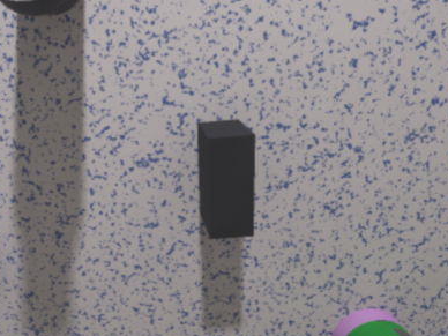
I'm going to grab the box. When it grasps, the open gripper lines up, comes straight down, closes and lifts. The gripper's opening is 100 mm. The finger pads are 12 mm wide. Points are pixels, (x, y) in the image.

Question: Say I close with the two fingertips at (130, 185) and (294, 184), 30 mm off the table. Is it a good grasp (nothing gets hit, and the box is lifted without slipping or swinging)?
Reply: Yes
